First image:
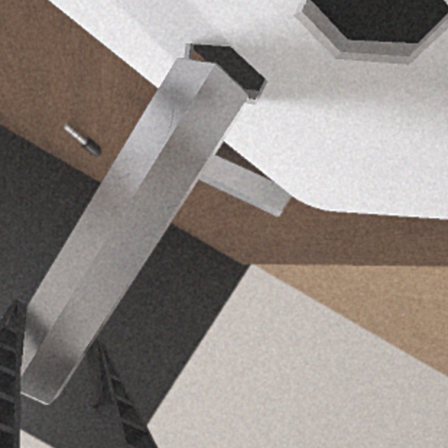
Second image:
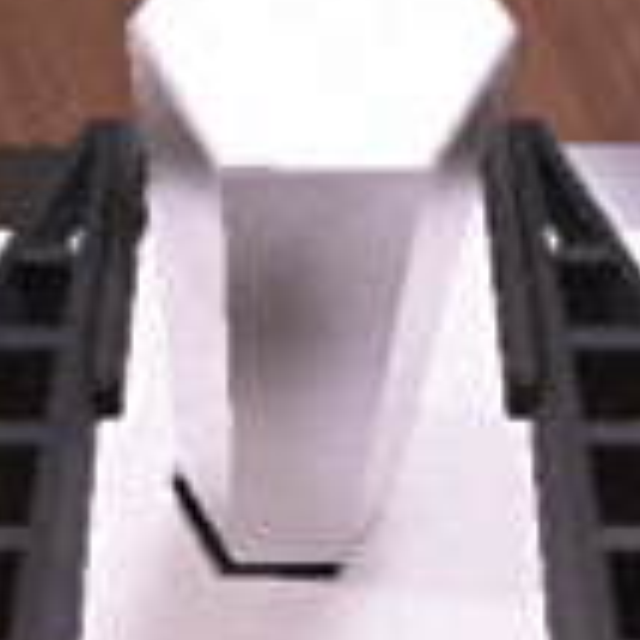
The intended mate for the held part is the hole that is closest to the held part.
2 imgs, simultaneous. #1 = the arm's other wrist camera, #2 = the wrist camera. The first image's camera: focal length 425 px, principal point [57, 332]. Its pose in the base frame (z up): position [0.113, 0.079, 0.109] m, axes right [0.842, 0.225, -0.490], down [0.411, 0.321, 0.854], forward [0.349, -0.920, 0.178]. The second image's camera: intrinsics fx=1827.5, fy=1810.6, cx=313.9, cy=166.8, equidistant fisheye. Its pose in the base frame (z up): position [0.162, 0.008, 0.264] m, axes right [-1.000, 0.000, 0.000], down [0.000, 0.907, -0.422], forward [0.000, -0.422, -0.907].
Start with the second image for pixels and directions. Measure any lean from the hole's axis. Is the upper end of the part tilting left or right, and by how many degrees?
Right, 2 degrees
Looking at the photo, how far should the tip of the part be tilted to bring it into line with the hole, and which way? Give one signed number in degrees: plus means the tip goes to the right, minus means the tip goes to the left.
2°
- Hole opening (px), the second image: [279, 482]
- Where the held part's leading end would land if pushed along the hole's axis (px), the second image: [291, 482]
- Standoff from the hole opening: 4 mm
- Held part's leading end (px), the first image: [210, 85]
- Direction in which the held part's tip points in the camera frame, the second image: [-0.03, 0.44, 0.90]
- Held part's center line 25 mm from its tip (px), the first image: [163, 161]
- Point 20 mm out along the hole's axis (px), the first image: [185, 138]
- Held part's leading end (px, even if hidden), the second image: [291, 474]
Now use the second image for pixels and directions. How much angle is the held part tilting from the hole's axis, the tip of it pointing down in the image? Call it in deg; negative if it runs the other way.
1
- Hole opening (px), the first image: [222, 75]
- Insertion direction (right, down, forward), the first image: [0.49, -0.85, -0.18]
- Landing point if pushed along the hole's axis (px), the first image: [218, 72]
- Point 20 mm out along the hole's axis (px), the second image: [276, 437]
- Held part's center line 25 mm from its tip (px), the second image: [295, 410]
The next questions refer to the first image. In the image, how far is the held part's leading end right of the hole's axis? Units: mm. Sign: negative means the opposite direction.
-1
